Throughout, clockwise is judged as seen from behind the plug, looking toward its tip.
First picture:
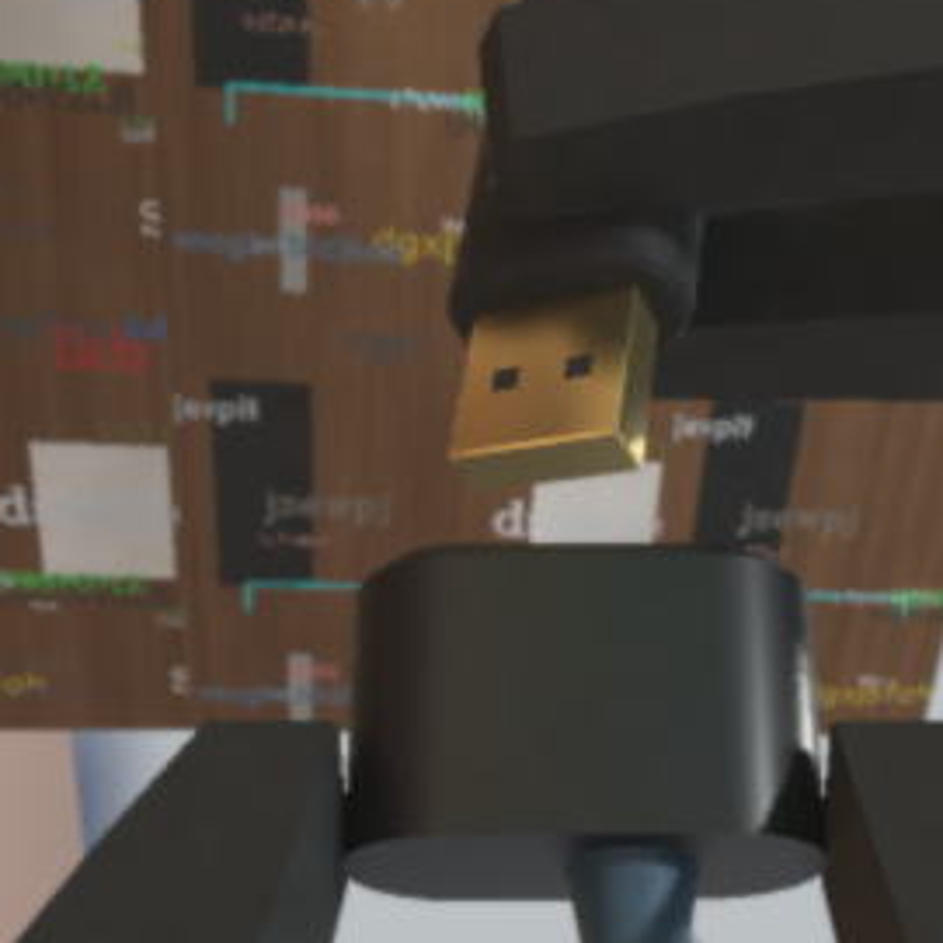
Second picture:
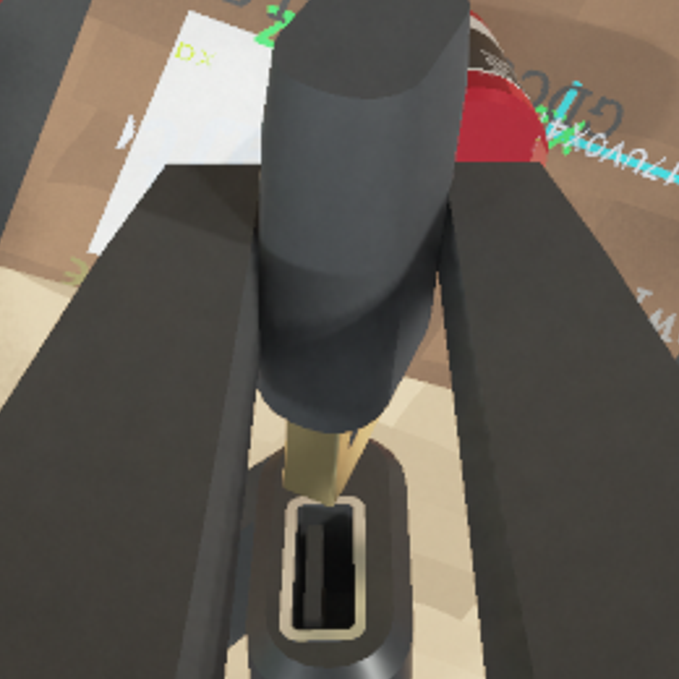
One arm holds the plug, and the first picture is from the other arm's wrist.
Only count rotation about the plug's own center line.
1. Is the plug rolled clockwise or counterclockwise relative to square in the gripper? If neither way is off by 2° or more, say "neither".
clockwise
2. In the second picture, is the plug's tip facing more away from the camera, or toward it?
away
